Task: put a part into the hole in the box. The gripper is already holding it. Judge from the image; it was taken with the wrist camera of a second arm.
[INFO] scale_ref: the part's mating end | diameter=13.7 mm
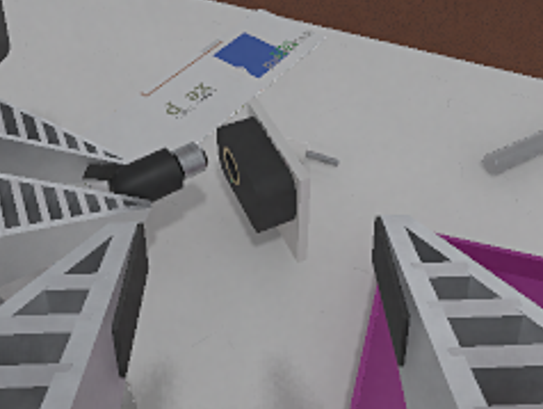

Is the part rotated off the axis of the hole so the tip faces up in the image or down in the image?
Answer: Up
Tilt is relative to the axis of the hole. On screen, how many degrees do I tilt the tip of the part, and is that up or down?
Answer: 7°, down
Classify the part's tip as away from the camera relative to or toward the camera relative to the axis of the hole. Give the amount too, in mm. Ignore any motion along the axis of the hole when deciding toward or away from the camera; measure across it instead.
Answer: Unclear from this view: somewhere between 18 mm toward and 2 mm away. A closer look or another angle would help.
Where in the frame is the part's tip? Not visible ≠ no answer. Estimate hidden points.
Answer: [202, 154]
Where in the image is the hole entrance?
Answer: [231, 166]
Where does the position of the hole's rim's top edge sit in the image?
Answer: [226, 151]
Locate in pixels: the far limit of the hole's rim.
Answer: [228, 167]
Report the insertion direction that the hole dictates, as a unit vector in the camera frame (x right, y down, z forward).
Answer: [0.90, -0.29, 0.33]
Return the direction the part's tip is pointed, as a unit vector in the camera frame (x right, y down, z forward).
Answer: [0.82, -0.39, 0.42]
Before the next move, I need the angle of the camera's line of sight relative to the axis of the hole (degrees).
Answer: 77°
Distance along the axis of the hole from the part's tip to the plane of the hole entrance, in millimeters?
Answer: 13 mm
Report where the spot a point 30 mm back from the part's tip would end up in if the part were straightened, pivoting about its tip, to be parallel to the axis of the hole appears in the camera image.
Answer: [134, 176]
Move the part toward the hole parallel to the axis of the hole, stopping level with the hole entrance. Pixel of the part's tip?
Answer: [230, 145]
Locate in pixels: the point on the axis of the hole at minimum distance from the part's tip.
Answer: [204, 175]
